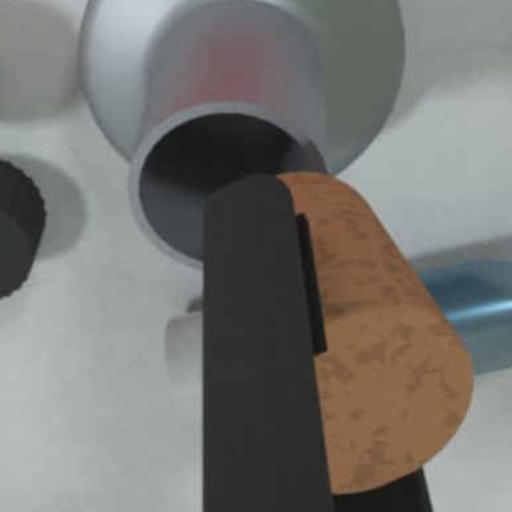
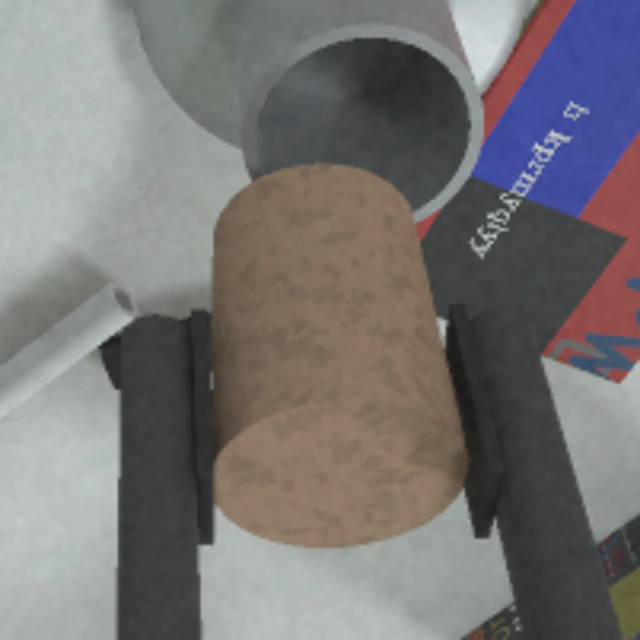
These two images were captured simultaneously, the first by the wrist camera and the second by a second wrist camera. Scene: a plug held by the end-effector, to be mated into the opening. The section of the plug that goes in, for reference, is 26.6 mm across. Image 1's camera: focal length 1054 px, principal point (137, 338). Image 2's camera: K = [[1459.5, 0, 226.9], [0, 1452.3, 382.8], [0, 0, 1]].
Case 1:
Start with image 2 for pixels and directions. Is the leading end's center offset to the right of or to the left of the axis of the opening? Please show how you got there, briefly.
Leading end at (313, 238), opening at (362, 136)
Gap along the axis ≈ 11.4 mm
Pushed straight in, it lands at (306, 190)
Its miss has a component of 64.3 px to the left
Scale that way ≈ 7.81 px/mm
Offset = 64.3 / 7.81 = 8.2 mm
Answer: Left

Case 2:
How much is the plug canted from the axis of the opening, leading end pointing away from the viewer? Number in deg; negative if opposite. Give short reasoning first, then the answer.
If it were straight, the plug would be seen about 34° from end-on
It's seen about 46° from end-on
Its tail end leans 46 - 34 = 12° away from the viewer, so its leading end points toward the viewer
Answer: -12

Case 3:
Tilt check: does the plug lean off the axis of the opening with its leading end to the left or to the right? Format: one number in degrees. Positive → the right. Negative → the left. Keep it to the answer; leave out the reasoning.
2

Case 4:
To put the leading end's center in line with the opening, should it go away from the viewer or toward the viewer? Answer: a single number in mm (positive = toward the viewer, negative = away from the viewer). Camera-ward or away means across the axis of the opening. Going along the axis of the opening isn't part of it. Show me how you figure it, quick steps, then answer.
Image 2: leading end at (313, 238), opening at (362, 136)
Image 1: leading end at (293, 251), opening at (227, 193)
Let g be the gap along the axis, d the offset away from image 2's camera, and s the offset to the right in image 2
s ≈ -8.2 mm
In image 2 it looks 10.9 mm out along the axis: 0.5 g + 0.86 d + 0.04 s = 10.9
In image 1 it looks 7.6 mm out along the axis: 0.53 g - 0.57 d - 0.62 s = 7.6
Solving: g = 11.6 mm, d = 6.3 mm
Answer: 6.3

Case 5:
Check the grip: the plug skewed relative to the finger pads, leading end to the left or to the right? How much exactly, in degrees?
0°

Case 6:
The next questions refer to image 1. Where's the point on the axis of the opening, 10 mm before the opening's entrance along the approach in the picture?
(224, 230)

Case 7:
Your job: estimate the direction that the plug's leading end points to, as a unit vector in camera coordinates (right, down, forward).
[-0.07, -0.55, 0.83]

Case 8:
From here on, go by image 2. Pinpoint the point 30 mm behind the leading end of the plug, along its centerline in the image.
(334, 430)

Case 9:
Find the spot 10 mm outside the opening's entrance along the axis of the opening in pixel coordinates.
(371, 177)

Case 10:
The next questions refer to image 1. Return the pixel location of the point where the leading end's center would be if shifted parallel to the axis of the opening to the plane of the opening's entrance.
(293, 208)

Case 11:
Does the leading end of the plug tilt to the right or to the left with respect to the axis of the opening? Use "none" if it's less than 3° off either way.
Left

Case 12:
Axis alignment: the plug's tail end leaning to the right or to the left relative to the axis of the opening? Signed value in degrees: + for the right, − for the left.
11

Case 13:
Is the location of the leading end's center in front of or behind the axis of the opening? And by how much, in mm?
Behind, 2.4 mm

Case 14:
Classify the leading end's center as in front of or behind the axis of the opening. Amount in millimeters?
Behind, 2.4 mm
